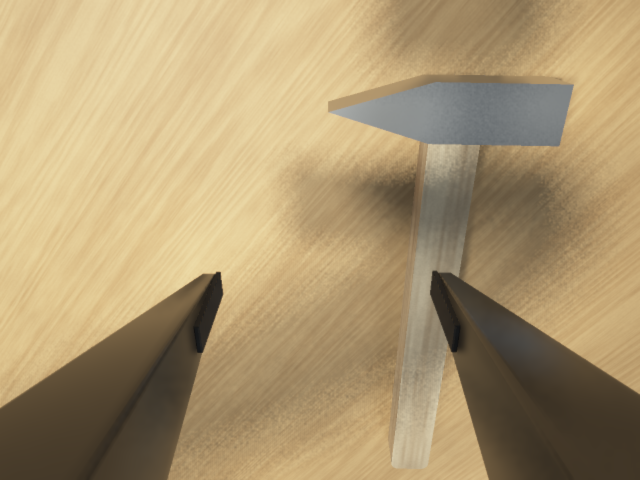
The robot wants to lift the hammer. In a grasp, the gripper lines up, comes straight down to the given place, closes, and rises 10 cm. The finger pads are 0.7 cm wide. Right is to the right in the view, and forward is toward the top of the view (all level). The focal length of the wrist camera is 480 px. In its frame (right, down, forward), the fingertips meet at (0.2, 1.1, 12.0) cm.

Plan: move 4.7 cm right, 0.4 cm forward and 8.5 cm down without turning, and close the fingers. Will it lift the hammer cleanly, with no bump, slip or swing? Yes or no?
Yes

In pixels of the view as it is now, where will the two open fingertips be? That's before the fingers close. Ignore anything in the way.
(377, 167) and (506, 166)
